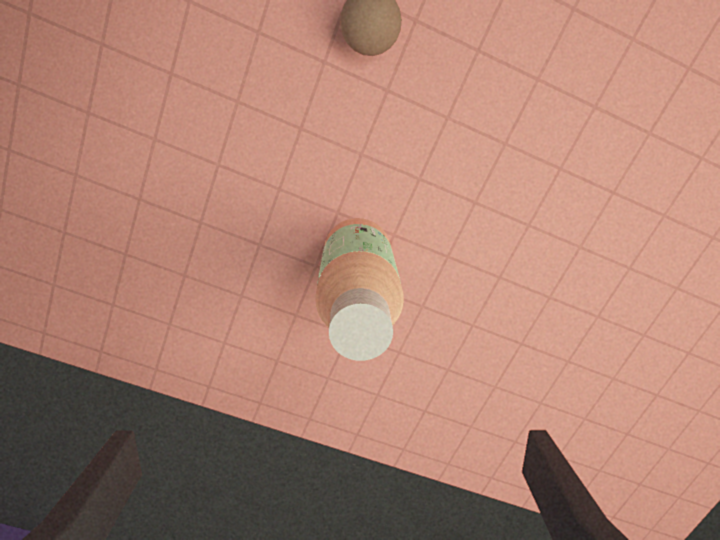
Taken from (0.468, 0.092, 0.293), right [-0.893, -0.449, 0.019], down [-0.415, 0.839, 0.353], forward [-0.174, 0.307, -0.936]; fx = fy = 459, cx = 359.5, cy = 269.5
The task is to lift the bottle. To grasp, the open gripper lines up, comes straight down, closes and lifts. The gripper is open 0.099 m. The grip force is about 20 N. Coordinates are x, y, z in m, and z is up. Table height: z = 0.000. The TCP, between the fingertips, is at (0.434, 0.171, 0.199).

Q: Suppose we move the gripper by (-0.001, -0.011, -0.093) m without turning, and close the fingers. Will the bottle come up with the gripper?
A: No
